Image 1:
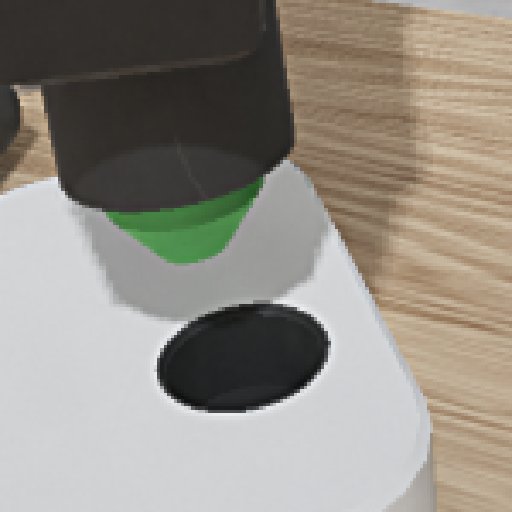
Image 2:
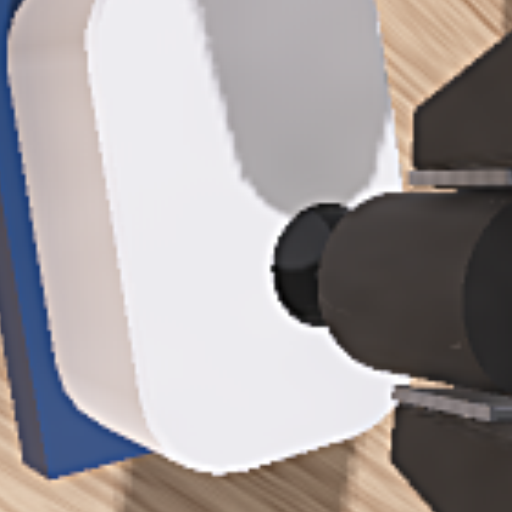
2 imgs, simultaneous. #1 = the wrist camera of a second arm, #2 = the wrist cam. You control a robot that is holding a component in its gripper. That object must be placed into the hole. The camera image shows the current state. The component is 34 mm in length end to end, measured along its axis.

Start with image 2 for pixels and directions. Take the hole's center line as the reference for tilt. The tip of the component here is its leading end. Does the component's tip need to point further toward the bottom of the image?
No
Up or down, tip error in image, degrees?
Down 3°
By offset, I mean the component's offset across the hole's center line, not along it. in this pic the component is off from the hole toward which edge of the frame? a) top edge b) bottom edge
b
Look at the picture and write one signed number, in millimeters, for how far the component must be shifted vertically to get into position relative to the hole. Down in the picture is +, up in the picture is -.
-0.8 mm
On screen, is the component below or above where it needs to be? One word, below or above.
below
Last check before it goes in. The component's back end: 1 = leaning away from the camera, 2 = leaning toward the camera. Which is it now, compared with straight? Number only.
2
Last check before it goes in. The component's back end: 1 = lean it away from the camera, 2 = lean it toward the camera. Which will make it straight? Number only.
1
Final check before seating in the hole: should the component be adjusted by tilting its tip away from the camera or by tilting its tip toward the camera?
It should be adjusted by tilting its tip 3° toward the camera.
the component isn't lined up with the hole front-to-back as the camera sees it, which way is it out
forward, toward the camera
